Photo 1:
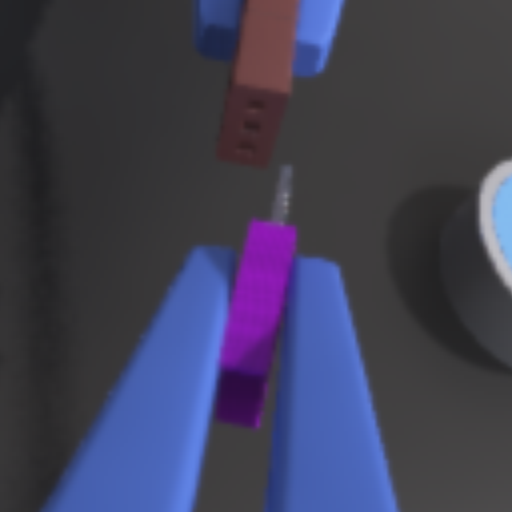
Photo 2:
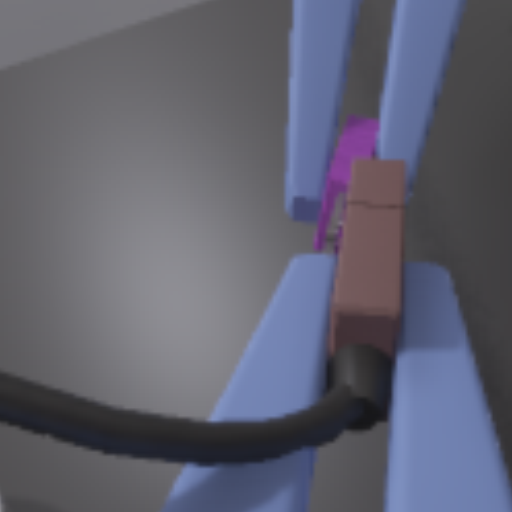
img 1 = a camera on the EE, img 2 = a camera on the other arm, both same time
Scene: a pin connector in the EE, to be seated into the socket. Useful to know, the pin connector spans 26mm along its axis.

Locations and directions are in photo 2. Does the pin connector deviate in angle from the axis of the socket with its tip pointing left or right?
Left
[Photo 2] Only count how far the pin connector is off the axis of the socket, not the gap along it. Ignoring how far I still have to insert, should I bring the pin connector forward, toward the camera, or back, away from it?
I should bring it forward.
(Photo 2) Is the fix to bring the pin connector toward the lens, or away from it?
Toward the lens, 8.4 mm.
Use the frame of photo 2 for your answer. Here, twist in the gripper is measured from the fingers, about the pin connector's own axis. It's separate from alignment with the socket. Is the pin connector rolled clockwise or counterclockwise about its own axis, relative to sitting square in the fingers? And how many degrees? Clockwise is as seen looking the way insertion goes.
1 degree counterclockwise
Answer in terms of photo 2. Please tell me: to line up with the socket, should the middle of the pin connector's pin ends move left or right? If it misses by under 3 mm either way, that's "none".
Right
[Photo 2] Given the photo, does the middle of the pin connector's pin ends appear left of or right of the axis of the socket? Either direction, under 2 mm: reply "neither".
Left
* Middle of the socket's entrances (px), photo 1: [250, 128]
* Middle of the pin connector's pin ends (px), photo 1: [285, 189]
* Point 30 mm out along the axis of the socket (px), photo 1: [209, 396]
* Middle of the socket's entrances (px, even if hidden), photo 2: [375, 209]
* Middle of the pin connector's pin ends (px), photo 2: [324, 262]
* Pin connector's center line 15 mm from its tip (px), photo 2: [344, 195]
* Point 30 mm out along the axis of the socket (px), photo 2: [384, 103]
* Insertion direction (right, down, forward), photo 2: [-0.12, 0.31, -0.94]
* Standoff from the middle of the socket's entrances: 1.0 mm
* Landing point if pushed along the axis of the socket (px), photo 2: [323, 267]
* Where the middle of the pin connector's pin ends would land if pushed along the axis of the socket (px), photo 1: [285, 182]
